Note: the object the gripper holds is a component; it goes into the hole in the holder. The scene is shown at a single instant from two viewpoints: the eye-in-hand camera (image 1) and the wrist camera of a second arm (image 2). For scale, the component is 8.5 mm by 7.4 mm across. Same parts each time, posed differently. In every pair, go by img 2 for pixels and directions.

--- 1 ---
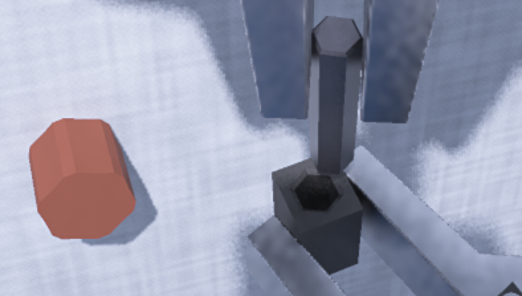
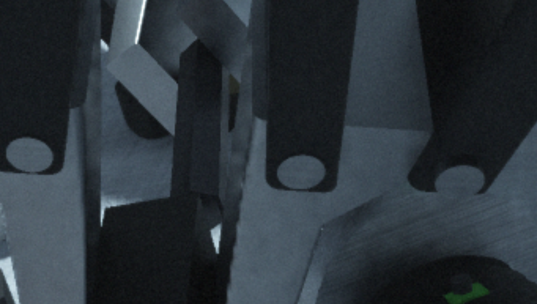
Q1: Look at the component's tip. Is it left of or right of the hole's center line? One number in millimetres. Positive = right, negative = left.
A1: 4.2
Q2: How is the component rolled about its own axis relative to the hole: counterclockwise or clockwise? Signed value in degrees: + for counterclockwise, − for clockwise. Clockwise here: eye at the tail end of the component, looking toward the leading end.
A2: -3
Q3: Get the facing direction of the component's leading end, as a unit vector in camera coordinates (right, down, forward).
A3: [-0.07, 0.74, -0.67]
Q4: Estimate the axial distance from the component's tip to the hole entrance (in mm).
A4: 7.1 mm

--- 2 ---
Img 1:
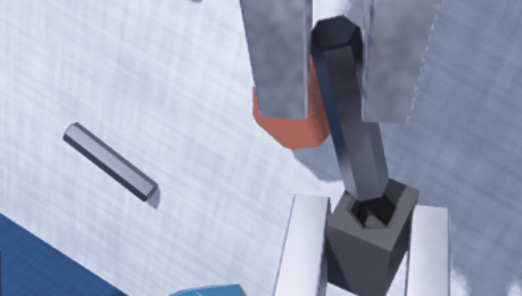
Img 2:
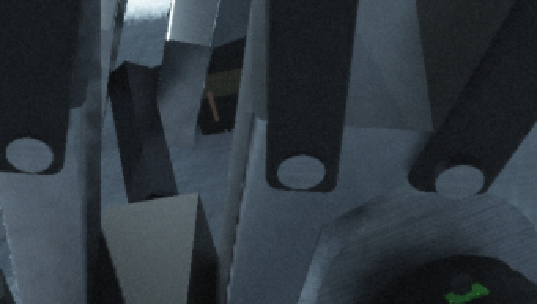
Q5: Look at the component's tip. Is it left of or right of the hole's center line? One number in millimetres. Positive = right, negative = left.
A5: -1.7
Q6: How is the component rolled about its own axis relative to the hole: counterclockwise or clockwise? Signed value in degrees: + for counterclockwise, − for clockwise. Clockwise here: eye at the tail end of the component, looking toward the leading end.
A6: 4
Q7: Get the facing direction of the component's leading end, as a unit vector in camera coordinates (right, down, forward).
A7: [0.10, 0.65, -0.75]
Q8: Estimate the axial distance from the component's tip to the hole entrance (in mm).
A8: 6.5 mm
